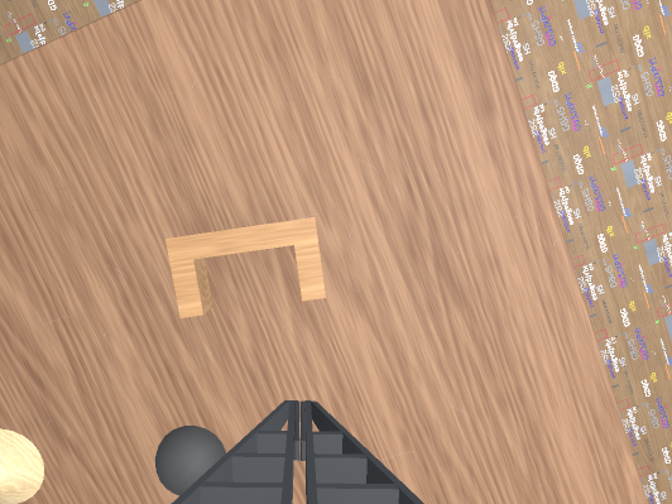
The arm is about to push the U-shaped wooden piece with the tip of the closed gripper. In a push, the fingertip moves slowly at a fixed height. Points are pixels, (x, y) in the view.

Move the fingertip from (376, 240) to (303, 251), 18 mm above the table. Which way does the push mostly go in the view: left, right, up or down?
left

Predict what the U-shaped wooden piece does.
It slides along with almost no turn.
